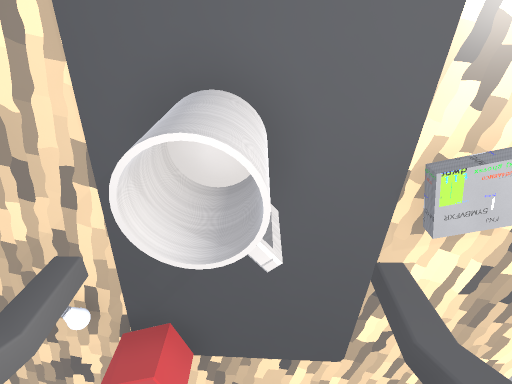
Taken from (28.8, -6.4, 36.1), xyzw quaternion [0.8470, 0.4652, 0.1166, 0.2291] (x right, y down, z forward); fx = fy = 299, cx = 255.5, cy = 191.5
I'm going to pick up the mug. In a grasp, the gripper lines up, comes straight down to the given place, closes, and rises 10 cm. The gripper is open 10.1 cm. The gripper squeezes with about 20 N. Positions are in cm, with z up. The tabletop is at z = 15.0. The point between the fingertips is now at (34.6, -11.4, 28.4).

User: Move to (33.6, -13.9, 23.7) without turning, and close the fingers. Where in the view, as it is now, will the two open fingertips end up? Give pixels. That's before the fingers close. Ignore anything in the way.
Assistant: (84, 206) and (287, 210)

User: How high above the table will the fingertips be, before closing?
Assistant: 8.7 cm

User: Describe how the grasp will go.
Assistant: It's held firmly, and lifts cleanly.

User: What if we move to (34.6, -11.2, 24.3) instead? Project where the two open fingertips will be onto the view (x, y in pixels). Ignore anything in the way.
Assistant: (132, 203) and (348, 207)

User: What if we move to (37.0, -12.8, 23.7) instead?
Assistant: (147, 243) and (335, 247)

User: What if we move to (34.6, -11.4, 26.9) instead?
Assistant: (104, 240) and (360, 245)

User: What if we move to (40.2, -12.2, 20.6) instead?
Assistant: (202, 241) and (355, 244)
